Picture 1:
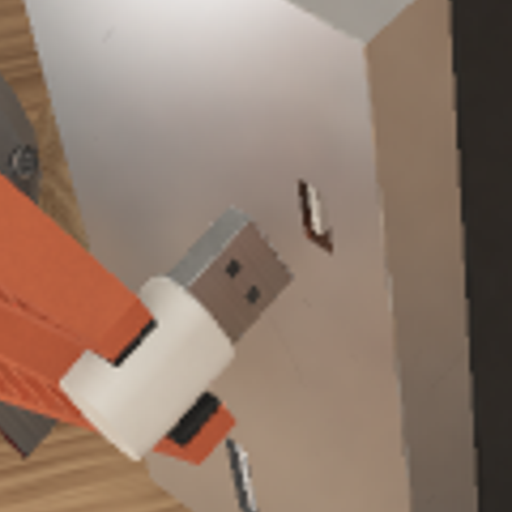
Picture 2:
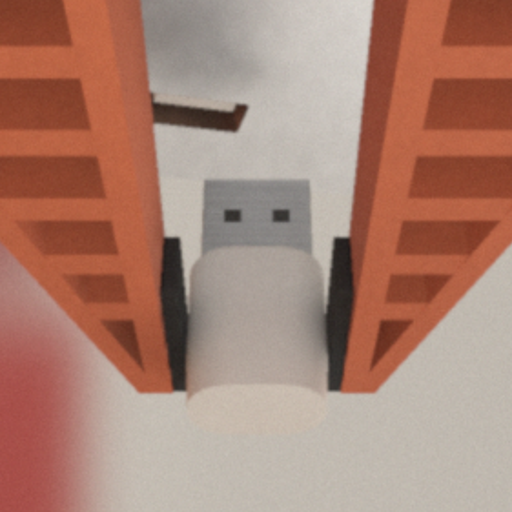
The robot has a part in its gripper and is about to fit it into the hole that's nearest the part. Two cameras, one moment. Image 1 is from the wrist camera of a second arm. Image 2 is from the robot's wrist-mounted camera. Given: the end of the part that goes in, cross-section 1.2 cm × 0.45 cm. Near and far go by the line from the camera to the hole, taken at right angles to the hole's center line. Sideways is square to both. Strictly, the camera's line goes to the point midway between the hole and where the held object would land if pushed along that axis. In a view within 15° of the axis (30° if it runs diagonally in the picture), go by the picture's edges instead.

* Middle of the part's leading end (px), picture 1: (262, 241)
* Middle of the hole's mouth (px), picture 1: (315, 217)
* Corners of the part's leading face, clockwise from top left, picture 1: (229, 204), (251, 216), (295, 277), (273, 265)
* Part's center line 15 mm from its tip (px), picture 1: (180, 332)
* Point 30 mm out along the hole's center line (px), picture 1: (149, 375)
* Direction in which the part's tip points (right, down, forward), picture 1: [0.64, -0.68, 0.35]
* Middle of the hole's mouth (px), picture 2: (194, 113)
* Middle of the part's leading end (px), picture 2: (256, 191)
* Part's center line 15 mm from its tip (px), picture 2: (256, 296)
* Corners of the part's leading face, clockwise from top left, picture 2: (203, 177), (310, 177), (308, 205), (205, 205)
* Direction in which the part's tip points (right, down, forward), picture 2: [0.00, -0.85, 0.53]
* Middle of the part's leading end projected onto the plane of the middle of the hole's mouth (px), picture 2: (243, 125)
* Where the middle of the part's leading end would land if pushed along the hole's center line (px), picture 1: (317, 189)
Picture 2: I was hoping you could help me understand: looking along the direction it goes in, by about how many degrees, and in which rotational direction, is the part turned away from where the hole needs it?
19° counterclockwise
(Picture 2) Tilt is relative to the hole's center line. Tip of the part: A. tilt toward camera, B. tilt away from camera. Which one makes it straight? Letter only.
A
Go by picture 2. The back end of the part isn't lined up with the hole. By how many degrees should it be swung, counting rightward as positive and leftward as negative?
+9°
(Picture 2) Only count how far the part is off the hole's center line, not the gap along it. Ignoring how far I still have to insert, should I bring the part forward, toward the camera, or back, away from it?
I should bring it forward.
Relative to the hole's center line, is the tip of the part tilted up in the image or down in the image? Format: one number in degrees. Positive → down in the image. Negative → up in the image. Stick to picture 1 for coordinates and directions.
-4
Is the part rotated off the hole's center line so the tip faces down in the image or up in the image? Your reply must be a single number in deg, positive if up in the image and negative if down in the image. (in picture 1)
4
